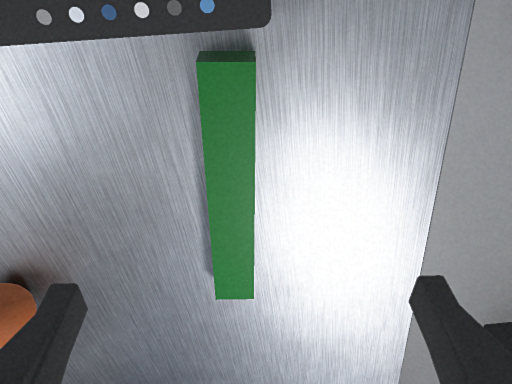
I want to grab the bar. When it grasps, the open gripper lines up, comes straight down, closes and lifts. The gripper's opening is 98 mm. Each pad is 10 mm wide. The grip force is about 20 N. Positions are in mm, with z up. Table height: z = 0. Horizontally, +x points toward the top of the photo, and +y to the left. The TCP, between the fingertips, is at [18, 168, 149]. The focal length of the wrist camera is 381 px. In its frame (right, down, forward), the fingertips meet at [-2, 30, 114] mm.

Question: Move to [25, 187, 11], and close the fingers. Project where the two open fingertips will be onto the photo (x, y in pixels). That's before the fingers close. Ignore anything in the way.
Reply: [129, 95] and [298, 93]

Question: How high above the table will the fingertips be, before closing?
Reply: 11 mm

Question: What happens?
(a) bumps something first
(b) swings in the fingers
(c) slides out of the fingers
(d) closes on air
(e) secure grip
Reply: e
